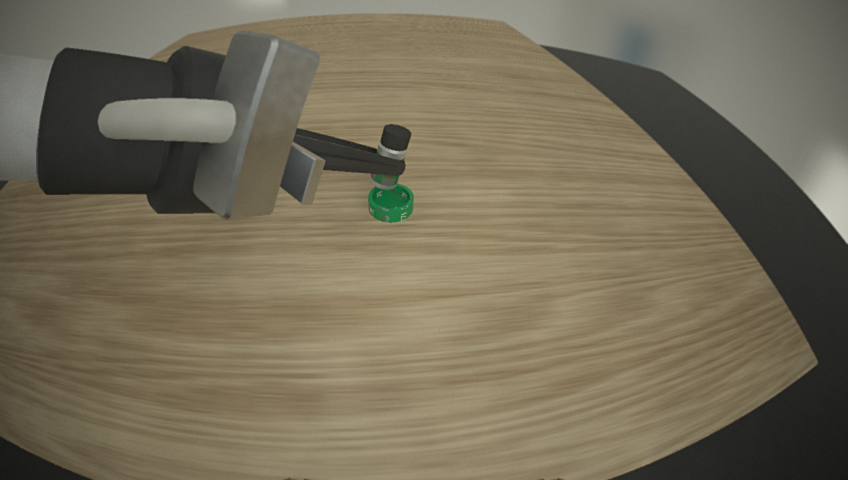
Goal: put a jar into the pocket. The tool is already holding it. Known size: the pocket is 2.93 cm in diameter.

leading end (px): x=382, y=183
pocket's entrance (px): x=391, y=196
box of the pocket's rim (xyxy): [372, 185, 409, 208]
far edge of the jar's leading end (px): x=382, y=177
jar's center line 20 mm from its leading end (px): x=388, y=162
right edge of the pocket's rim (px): x=409, y=196
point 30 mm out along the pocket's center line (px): x=391, y=163
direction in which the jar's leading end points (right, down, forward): [-0.29, 0.74, 0.61]
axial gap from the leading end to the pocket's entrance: 2.8 mm
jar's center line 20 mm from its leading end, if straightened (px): x=382, y=162
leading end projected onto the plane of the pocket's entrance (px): x=382, y=186
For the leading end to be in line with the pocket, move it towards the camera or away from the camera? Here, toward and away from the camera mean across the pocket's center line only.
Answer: towards
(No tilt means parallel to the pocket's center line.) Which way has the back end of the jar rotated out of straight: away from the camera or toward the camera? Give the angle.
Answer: Away from the camera, 4°
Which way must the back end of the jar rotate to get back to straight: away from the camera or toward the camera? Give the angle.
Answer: Toward the camera, 4°
